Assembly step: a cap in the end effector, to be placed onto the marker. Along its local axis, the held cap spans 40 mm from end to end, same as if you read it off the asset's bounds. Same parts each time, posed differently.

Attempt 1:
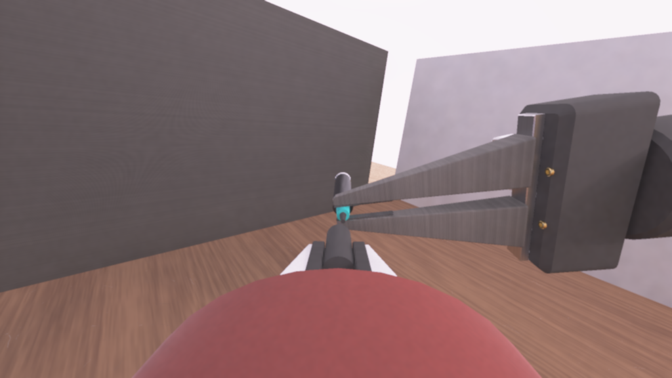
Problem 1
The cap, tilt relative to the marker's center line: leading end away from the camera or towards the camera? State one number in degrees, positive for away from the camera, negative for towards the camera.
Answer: 8

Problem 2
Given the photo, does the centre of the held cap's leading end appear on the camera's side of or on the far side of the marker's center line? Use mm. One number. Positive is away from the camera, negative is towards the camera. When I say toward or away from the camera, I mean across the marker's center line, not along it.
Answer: 0.3

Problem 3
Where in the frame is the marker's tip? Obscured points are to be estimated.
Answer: (342, 221)

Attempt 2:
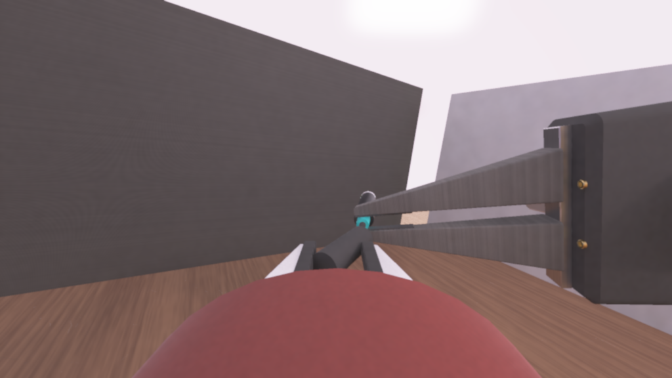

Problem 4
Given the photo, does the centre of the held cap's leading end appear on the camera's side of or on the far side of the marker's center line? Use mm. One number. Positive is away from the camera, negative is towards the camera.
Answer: -4.1

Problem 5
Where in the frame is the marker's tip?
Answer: (361, 229)

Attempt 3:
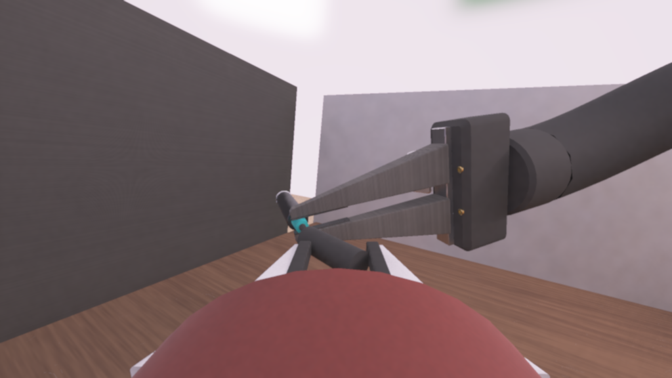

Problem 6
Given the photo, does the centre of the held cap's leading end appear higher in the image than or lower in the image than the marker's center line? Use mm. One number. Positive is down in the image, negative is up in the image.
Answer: -2.2

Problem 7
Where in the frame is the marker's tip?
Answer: (305, 232)

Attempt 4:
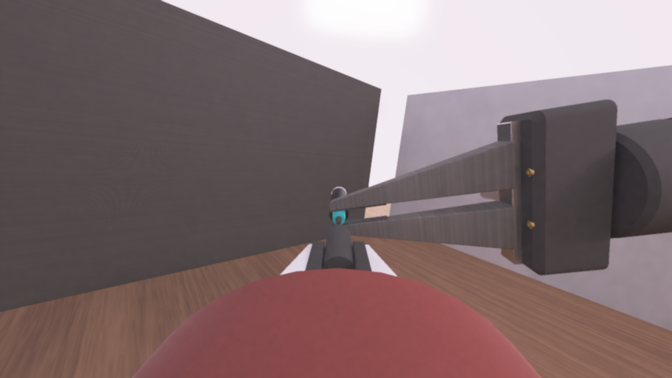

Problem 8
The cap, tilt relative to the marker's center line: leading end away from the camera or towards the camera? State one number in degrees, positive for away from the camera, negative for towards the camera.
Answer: 0

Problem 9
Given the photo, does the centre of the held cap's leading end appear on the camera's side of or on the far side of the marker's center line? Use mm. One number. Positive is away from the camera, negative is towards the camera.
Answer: 0.0

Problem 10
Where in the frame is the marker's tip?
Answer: (338, 223)

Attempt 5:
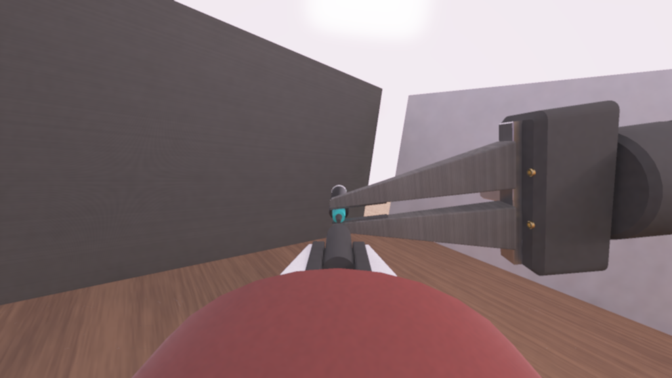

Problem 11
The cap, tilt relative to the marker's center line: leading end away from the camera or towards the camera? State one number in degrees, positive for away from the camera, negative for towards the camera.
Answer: 0

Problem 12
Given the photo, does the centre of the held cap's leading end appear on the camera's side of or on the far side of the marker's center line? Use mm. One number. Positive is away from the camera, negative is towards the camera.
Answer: 1.6

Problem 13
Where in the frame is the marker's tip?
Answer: (338, 221)

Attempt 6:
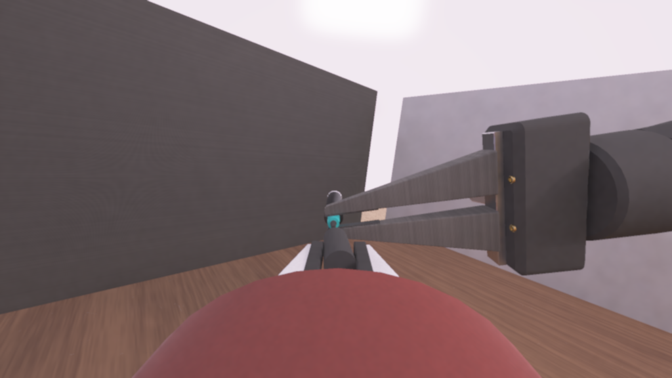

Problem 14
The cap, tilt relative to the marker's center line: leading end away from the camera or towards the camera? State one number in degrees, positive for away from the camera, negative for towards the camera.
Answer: 6

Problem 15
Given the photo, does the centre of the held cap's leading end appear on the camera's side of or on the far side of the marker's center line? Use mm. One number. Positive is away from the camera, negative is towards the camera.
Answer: -3.9

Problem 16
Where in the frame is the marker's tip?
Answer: (333, 227)
